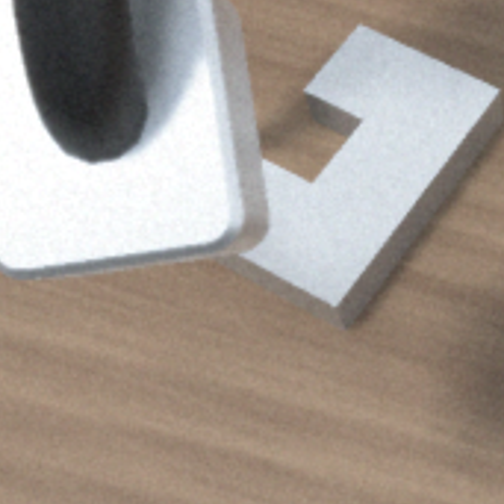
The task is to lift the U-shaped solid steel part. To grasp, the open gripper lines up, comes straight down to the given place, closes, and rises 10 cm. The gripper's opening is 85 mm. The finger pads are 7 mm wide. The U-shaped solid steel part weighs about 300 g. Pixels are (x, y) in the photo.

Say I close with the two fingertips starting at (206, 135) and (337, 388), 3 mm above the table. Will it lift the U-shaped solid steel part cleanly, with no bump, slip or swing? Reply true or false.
false
